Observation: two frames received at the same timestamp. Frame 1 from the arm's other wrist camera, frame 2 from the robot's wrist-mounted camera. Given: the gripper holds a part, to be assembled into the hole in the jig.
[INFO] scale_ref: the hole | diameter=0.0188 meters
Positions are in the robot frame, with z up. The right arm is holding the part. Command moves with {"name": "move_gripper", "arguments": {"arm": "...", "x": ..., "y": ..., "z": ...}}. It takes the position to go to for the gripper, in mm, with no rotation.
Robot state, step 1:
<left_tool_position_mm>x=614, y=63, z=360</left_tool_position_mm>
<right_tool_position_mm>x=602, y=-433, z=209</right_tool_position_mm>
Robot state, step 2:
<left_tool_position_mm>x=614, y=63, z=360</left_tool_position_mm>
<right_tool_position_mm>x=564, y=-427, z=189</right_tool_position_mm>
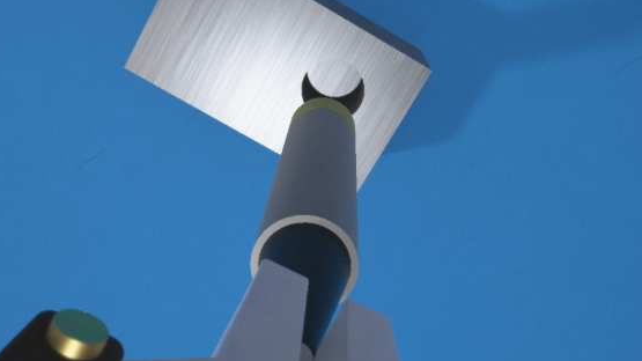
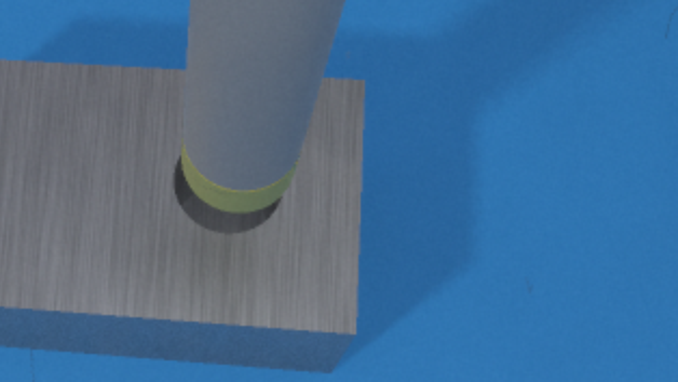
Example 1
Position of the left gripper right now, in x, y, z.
x=614, y=63, z=360
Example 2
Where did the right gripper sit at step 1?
x=602, y=-433, z=209
